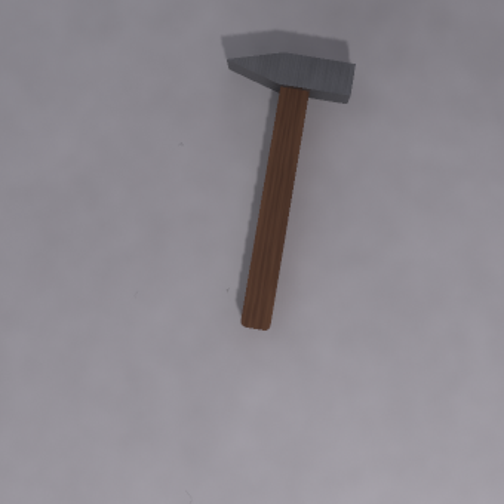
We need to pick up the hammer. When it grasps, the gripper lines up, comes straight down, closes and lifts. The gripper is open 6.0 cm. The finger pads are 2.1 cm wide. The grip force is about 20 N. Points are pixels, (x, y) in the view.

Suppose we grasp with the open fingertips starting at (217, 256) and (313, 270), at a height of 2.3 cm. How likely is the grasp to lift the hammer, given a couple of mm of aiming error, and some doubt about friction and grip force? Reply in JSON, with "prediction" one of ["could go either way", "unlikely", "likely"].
{"prediction": "unlikely"}
